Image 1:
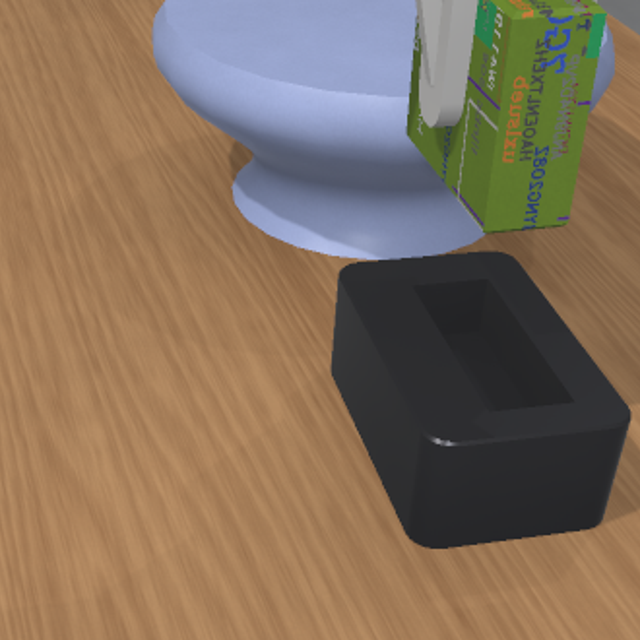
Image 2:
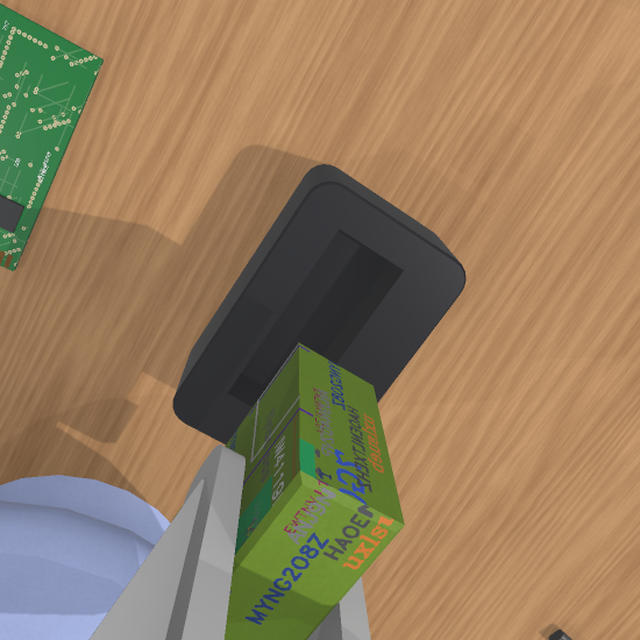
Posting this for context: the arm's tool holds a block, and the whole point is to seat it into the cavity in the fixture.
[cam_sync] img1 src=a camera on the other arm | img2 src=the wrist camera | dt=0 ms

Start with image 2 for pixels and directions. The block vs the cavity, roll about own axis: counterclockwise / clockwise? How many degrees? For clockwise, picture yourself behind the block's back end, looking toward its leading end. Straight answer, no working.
Clockwise, 0.1 degrees
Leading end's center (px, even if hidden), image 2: [270, 451]
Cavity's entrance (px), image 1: [488, 340]
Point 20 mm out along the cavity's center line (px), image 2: [316, 371]

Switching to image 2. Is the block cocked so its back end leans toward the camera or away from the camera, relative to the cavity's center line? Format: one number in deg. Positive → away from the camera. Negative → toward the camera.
1.7
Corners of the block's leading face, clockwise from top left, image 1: [411, 140], [477, 134], [560, 226], [485, 234]
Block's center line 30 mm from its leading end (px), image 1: [501, 28]
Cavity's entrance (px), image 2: [313, 333]
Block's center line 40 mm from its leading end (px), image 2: [259, 618]

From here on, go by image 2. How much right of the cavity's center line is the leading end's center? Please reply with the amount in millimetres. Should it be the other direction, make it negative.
-9.2
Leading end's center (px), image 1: [481, 180]
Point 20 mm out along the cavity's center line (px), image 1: [503, 253]
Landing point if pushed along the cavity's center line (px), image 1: [462, 298]

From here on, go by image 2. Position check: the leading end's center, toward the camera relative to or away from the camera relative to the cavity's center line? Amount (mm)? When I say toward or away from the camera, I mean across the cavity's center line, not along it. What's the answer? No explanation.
Away, 13.9 mm
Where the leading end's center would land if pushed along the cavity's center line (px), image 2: [274, 387]
